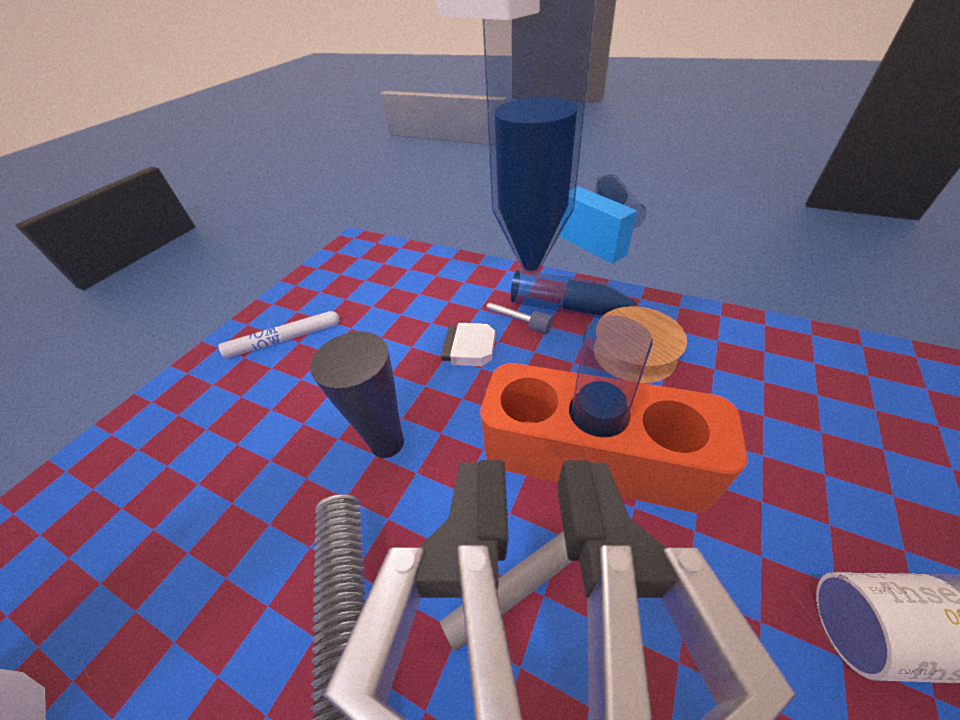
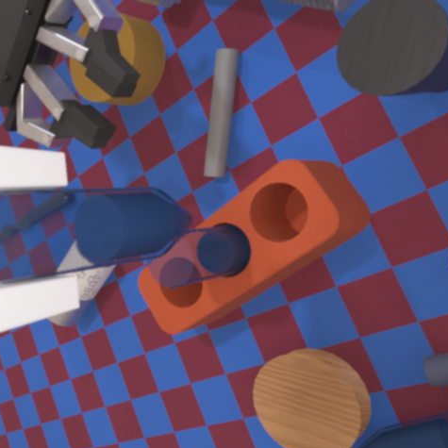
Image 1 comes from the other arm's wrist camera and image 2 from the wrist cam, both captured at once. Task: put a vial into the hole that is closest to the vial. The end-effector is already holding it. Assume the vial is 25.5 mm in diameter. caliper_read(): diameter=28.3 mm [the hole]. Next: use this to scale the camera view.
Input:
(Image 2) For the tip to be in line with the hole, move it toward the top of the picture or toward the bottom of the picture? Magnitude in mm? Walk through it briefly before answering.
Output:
Tip at (185, 219), hole at (277, 212)
Gap along the axis ≈ 76.5 mm
Pushed straight in, it lands at (277, 210)
Its miss has a component of 2.3 px toward the top of the picture
Scale that way ≈ 2.11 px/mm
Offset = 2.3 / 2.11 = 1.1 mm
Answer: down, 1.1 mm
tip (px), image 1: (531, 268)
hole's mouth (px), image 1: (529, 399)
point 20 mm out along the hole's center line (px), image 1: (529, 372)
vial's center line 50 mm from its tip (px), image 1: (535, 106)
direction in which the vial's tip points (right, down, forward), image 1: [0.07, 0.68, 0.73]
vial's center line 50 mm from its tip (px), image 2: (96, 228)
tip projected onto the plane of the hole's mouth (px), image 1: (527, 400)
